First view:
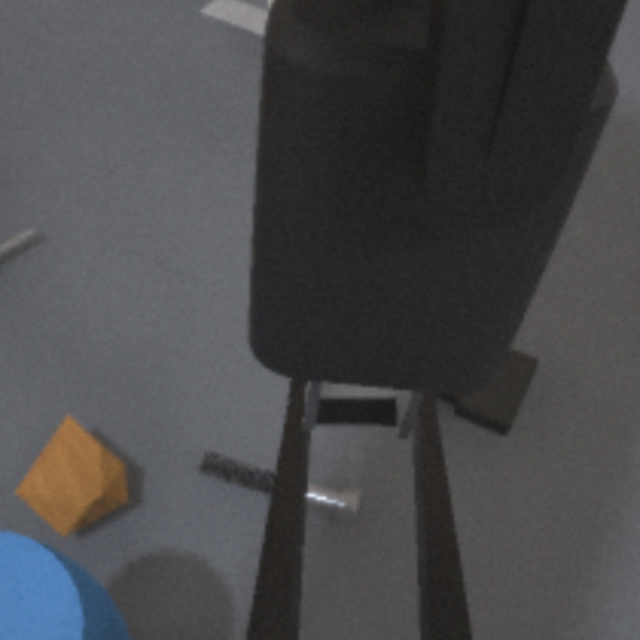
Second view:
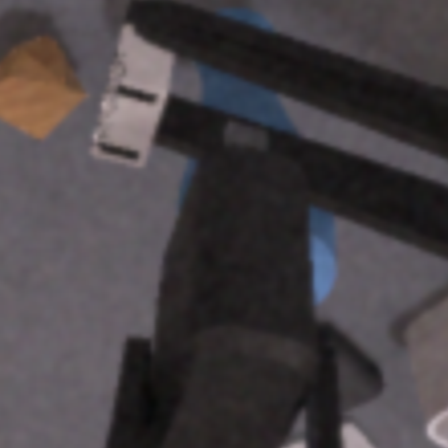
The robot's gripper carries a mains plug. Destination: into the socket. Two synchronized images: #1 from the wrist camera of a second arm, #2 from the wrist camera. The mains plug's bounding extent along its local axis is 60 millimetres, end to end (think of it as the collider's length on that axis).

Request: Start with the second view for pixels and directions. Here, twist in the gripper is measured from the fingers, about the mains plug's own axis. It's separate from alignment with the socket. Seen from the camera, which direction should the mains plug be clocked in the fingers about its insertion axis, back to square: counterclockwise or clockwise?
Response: counterclockwise

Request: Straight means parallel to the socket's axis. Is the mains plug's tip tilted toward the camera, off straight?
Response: No.

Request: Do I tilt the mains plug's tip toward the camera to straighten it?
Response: Yes.

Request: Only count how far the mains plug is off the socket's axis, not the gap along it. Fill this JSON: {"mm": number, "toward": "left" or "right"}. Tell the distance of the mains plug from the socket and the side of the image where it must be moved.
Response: {"mm": 18, "toward": "left"}

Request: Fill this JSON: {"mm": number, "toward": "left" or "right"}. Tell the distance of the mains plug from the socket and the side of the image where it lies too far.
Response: {"mm": 18, "toward": "right"}

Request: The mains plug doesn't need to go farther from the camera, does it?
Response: No, it doesn't.

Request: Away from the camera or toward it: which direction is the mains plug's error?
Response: Away from the camera.
